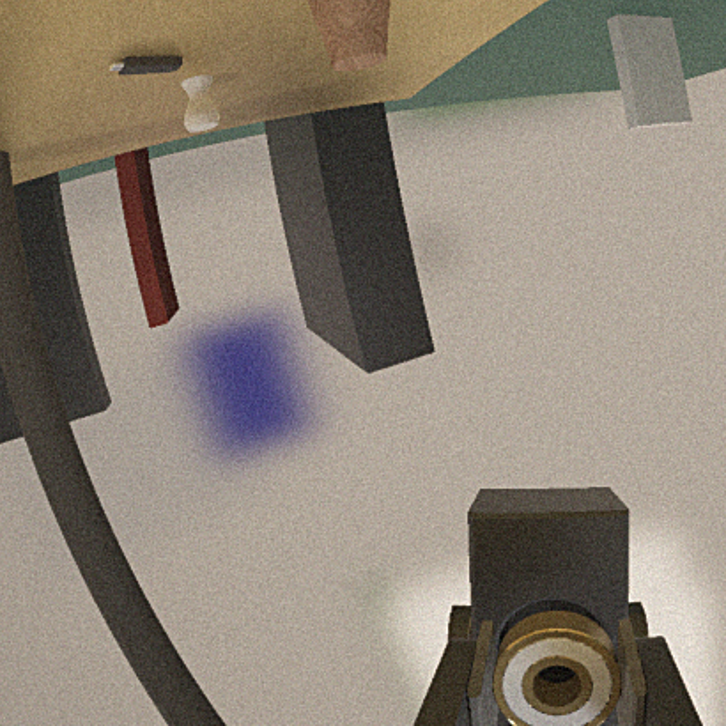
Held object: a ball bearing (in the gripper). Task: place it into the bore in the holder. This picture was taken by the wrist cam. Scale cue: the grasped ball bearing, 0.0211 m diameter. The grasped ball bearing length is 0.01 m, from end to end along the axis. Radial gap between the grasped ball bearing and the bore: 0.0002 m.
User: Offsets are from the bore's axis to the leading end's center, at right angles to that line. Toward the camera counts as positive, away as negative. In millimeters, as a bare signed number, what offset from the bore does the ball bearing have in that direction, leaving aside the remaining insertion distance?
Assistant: 2.3
